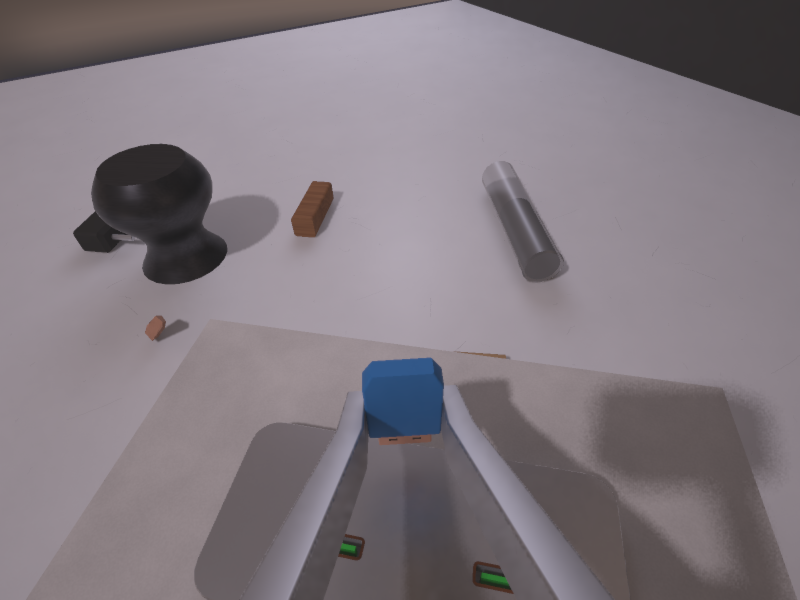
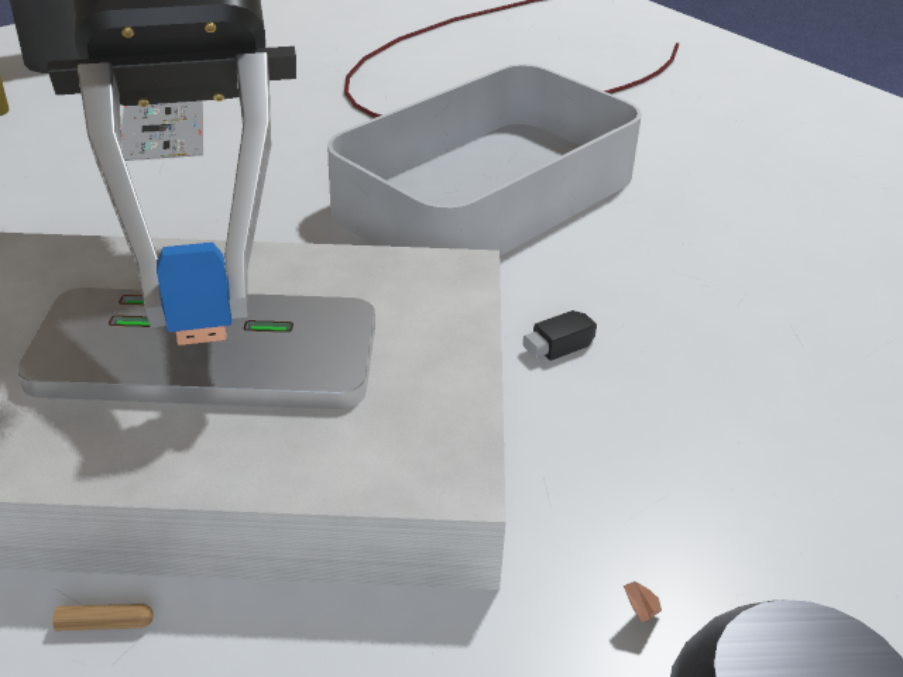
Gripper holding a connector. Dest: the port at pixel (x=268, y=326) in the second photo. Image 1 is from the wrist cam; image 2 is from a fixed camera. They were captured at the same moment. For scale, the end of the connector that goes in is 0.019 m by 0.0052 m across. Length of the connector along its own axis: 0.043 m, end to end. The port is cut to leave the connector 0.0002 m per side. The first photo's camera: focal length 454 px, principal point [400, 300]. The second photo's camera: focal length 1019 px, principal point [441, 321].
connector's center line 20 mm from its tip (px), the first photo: [403, 408]
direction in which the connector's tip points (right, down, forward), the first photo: [0.03, 0.70, 0.71]
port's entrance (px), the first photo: [334, 543]
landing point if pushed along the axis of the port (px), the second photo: [207, 375]
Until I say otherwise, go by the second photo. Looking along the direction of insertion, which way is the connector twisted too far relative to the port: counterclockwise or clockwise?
counterclockwise
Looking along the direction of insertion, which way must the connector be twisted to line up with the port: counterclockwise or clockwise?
clockwise
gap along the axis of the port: 18.9 mm
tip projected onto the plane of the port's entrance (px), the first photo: [405, 460]
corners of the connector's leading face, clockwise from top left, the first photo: [378, 432], [430, 429], [431, 442], [379, 445]
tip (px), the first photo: [404, 437]
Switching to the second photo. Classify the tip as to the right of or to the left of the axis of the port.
left
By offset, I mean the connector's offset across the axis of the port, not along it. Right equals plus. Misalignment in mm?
-27.5 mm
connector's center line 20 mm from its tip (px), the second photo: [195, 298]
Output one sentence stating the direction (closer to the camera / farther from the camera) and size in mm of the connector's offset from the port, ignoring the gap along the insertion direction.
The connector is 27.8 mm closer to the camera.
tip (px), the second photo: [202, 339]
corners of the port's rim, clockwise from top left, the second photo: [247, 321], [291, 323], [289, 331], [245, 329]
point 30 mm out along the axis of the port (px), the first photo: [320, 511]
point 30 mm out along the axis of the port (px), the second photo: [262, 269]
